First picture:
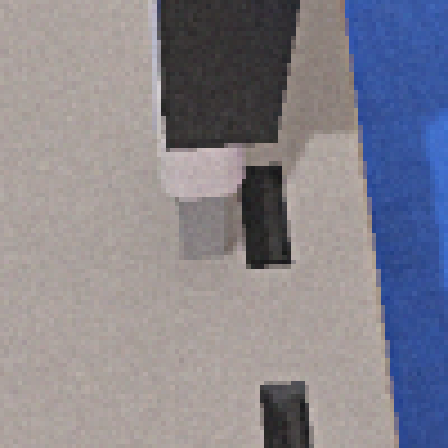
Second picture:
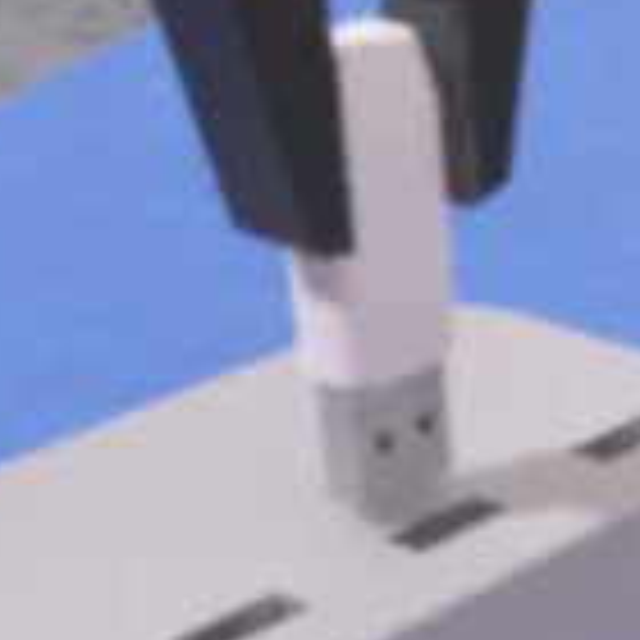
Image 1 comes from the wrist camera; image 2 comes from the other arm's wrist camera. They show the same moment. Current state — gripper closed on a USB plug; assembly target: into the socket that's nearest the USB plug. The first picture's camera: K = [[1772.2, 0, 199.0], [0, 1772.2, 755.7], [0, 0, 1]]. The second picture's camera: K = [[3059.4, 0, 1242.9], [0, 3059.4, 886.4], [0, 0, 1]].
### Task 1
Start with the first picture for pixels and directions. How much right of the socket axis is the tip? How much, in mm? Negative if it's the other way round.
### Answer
-7
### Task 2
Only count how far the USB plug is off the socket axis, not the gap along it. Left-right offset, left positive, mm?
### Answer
7 mm
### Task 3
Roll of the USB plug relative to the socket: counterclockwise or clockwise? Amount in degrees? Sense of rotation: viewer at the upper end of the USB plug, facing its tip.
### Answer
0°
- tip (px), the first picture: (199, 208)
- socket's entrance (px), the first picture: (264, 215)
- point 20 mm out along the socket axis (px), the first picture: (270, 92)
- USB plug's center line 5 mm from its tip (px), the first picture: (198, 179)
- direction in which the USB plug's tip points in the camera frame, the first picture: [0.01, 0.28, 0.96]
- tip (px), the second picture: (391, 483)
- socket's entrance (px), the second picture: (448, 523)
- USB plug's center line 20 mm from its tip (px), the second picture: (372, 280)
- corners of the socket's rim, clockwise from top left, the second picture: (382, 539), (474, 495), (512, 508), (420, 553)
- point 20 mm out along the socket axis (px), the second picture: (431, 320)
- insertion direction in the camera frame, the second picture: [-0.06, 0.85, 0.53]
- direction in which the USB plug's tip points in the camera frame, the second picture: [-0.06, 0.85, 0.53]
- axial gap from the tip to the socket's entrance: 2 mm
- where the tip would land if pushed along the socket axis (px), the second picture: (393, 504)
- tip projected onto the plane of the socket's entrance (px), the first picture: (199, 220)
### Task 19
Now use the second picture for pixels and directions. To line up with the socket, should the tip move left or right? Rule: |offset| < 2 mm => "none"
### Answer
right
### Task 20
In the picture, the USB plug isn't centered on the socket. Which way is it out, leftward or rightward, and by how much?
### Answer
Leftward, 5 mm
